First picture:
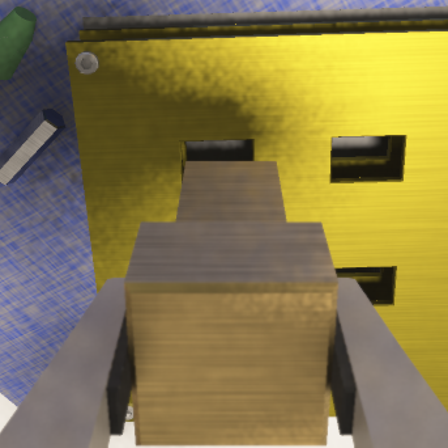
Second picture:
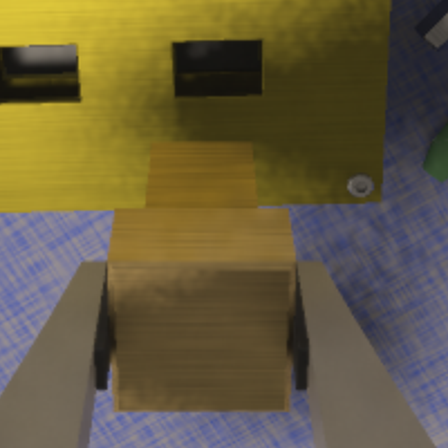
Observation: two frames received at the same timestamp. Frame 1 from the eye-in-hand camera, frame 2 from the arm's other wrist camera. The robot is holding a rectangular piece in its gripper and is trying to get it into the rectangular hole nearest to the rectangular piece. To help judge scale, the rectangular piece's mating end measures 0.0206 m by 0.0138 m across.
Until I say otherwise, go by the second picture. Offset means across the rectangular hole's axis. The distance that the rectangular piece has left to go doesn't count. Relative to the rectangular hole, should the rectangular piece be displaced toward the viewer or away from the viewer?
Toward the viewer
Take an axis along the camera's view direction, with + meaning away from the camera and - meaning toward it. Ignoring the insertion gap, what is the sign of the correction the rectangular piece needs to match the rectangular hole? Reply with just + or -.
-
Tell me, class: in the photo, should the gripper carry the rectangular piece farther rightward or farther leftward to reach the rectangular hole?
It should carry it farther rightward.
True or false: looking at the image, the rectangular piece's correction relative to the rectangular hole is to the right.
True
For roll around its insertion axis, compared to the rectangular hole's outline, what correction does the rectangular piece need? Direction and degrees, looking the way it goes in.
Counterclockwise 2°
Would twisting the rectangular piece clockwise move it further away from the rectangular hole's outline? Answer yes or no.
Yes
